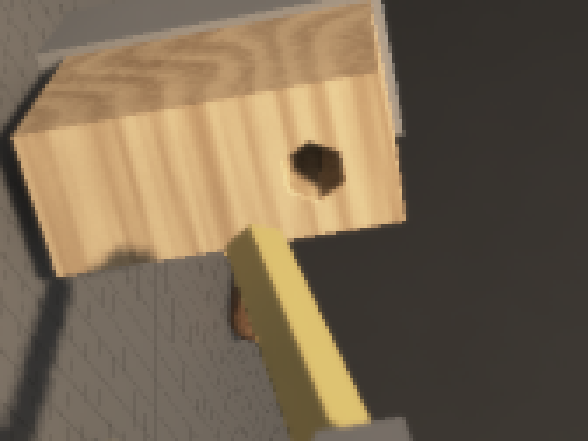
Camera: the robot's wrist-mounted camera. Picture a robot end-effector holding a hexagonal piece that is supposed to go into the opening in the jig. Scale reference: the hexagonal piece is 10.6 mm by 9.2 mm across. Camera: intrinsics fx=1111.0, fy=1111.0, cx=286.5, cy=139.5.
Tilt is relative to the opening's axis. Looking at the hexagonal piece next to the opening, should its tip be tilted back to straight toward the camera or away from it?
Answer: Its tip should be tilted back toward the camera.
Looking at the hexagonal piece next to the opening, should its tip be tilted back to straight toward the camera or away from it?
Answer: Its tip should be tilted back toward the camera.
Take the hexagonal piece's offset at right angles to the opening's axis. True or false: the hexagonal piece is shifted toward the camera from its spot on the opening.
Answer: False
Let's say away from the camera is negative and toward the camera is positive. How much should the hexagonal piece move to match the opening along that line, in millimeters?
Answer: +3.4 mm
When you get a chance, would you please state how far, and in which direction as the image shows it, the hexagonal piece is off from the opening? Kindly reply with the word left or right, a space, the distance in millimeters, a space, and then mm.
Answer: left 8.3 mm
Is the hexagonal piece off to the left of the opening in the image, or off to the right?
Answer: It's off to the left.
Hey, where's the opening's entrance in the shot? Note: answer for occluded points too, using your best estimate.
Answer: [314, 171]
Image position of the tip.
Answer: [256, 251]
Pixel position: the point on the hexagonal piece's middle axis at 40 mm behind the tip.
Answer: [316, 399]
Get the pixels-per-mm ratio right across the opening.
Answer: 5.7
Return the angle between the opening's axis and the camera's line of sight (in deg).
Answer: 25°
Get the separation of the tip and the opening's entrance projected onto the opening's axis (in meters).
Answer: 0.0240 m
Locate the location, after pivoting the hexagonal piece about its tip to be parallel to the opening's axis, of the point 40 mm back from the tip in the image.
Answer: [235, 410]
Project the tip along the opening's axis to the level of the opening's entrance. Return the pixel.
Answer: [265, 184]
